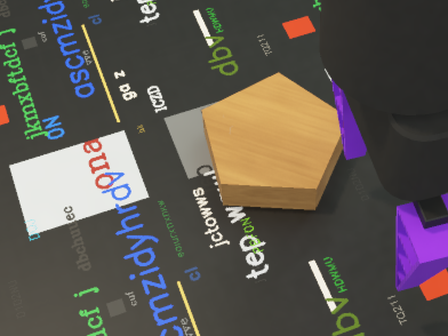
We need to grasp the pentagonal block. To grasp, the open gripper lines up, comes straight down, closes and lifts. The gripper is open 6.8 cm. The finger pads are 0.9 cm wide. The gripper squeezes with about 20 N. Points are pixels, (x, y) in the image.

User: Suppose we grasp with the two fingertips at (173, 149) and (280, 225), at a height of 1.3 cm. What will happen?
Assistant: It slips out as the fingers close.
